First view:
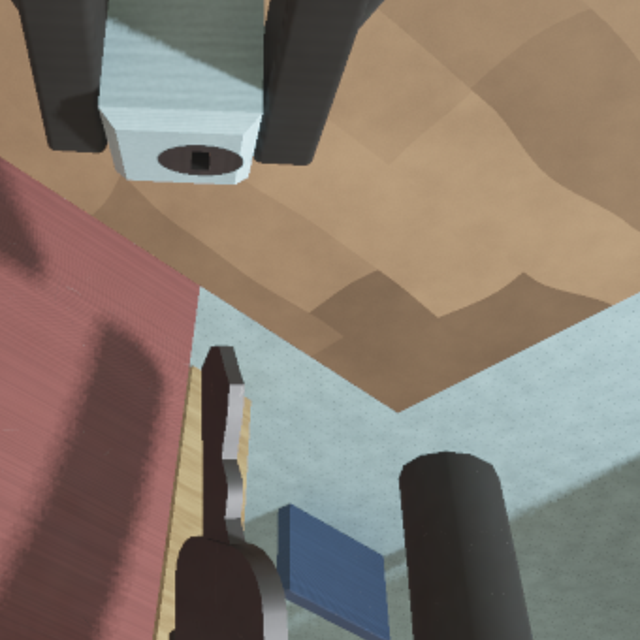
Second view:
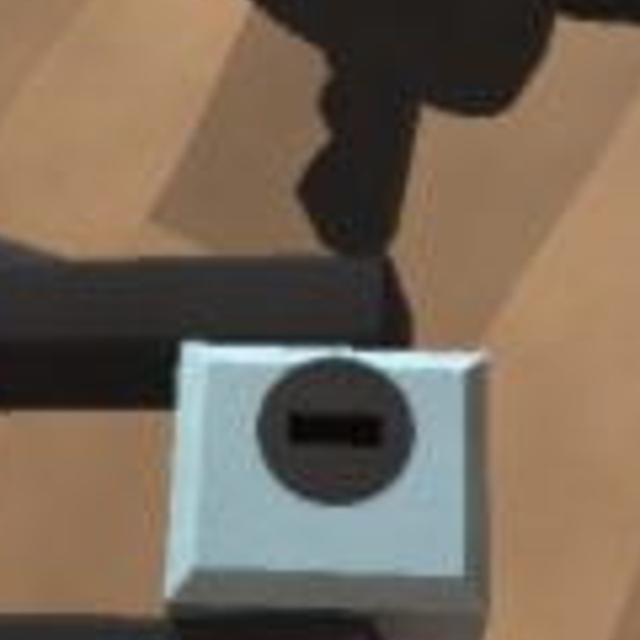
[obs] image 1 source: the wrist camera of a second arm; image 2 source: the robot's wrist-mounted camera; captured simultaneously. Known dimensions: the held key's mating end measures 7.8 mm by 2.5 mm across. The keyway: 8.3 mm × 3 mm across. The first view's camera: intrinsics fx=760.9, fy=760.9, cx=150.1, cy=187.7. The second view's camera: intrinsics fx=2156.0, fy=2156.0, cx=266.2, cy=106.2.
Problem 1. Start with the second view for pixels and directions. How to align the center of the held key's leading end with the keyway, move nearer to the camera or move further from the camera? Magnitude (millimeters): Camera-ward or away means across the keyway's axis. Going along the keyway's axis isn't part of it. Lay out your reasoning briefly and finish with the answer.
The second view: leading end at (341, 240), keyway at (335, 429)
The first view: leading end at (221, 346), keyway at (200, 161)
Let g be the gap along the axis, d the offset away from the second view's camera, and s the offset to the right in the second view
s ≈ -0.5 mm
In the second view it looks 14.2 mm out along the axis: 0.35 g + 0.94 d = 14.2
In the first view it looks 26.8 mm out along the axis: 0.94 g + 0.01 d + 0.35 s = 26.8
Solving: g = 28.6 mm, d = 4.4 mm
Final answer: Nearer, 4.4 mm
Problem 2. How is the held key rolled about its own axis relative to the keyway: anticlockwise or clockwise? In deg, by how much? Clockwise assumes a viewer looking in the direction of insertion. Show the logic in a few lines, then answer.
Across its leading end, its midline runs from (328, 232) to (355, 247)
Matched to the keyway, that would run from (326, 239) to (357, 240)
So it's rolled about 30° clockwise
Final answer: Clockwise, 30 degrees
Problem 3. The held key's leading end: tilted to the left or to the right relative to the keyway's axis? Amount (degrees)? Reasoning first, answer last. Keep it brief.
Leading end at (341, 240)
30 mm back along its center line: (375, 15)
If it were straight, that would be at (354, 36)
The difference has a component of 19.0 px to the right
At about 15.72 px/mm, that's 19.0 / 15.72 = 1.2 mm
Its tail end leans asin(1.2 / 30) = 2° that way, so its leading end points to the left
Final answer: Left, 2 degrees
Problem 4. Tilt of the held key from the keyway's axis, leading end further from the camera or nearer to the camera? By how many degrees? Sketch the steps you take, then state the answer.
Leading end at (341, 240)
30 mm back along its center line: (375, 15)
If it were straight, that would be at (354, 36)
The difference has a component of 22.2 px further from the camera
At about 13.43 px/mm, that's 22.2 / 13.43 = 1.7 mm
Its tail end leans asin(1.7 / 30) = 3° that way, so its leading end points nearer to the camera
Final answer: Nearer, 3 degrees
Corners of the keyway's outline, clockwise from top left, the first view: (191, 151), (210, 152), (209, 170), (190, 169)
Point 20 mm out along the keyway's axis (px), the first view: (194, 285)
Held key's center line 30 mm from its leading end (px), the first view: (225, 572)
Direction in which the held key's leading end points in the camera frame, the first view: [0.01, -0.96, 0.27]
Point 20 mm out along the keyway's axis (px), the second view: (341, 339)
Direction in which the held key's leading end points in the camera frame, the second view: [-0.04, 0.53, 0.85]
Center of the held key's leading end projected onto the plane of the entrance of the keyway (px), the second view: (332, 382)
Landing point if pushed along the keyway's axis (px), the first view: (228, 161)
